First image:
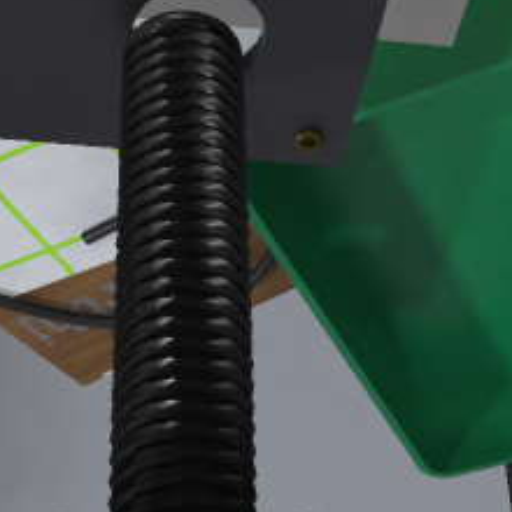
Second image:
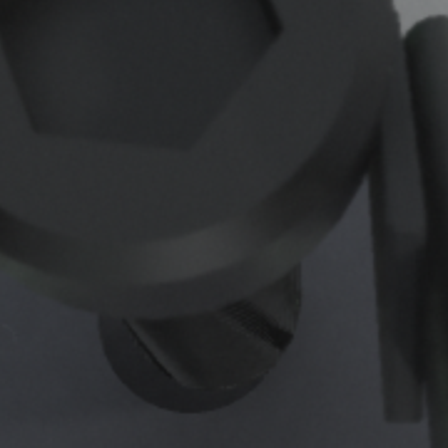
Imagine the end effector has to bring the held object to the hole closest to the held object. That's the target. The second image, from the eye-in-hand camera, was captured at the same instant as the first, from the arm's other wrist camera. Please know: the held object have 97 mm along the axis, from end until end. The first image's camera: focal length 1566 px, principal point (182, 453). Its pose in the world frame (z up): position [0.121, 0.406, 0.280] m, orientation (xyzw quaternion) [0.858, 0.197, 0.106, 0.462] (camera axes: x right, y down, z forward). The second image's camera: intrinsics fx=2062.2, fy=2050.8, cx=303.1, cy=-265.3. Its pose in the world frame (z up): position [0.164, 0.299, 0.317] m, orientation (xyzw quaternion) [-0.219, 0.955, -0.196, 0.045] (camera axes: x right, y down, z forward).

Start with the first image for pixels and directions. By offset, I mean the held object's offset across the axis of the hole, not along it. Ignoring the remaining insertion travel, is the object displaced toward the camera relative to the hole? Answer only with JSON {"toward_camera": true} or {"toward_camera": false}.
{"toward_camera": false}
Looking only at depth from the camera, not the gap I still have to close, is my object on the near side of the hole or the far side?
It's on the far side.
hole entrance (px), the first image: (198, 36)
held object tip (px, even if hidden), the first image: (182, 54)
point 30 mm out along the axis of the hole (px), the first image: (200, 209)
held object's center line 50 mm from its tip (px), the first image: (182, 364)
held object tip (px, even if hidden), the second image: (214, 302)
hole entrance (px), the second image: (192, 314)
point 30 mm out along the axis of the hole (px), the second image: (173, 262)
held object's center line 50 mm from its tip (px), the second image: (185, 199)
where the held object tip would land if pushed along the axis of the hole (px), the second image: (215, 305)
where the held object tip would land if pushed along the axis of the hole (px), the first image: (182, 41)
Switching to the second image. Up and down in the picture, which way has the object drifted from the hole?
Up
